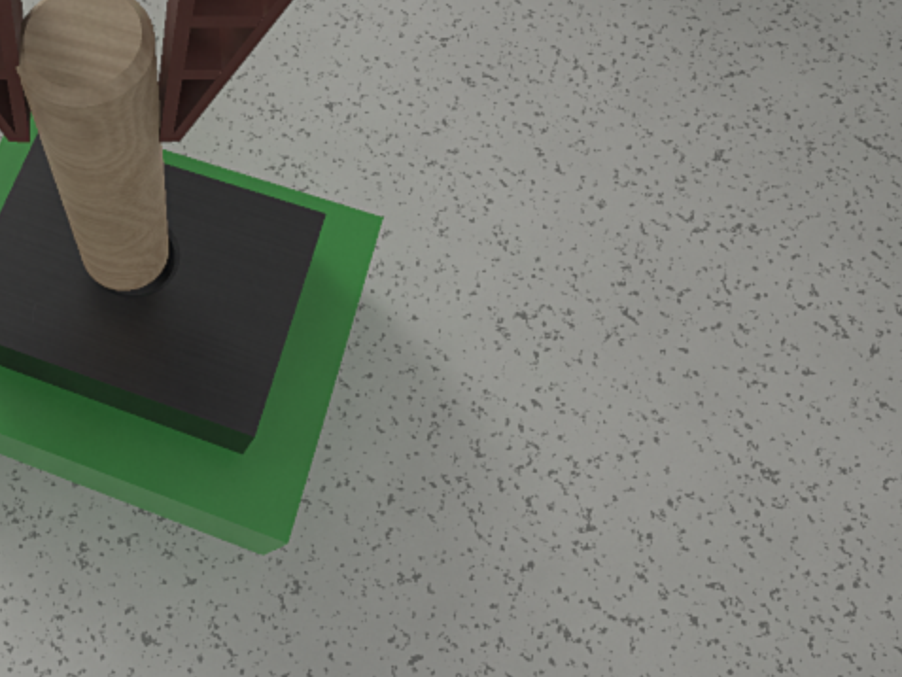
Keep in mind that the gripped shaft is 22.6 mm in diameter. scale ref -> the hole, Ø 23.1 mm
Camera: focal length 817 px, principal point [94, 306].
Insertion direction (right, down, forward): [0.04, 0.36, 0.93]
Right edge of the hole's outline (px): [175, 254]
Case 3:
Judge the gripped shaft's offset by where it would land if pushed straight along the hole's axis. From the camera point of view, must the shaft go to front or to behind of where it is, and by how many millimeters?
To behind, 4.3 mm
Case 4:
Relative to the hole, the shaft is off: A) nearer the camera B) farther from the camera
A
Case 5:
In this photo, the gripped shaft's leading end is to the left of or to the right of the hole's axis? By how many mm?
Left, 2.2 mm
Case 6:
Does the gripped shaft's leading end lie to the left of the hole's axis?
Yes
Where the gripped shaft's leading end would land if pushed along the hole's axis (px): [125, 269]
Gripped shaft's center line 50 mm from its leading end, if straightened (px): [124, 149]
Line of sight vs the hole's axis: 24.6 degrees
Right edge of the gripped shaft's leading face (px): [160, 251]
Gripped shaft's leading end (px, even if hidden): [125, 252]
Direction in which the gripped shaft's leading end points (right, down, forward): [0.11, 0.30, 0.95]
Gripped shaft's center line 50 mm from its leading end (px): [107, 161]
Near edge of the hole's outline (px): [133, 293]
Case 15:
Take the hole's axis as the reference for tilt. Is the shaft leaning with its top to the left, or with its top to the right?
Top to the left
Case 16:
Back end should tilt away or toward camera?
away
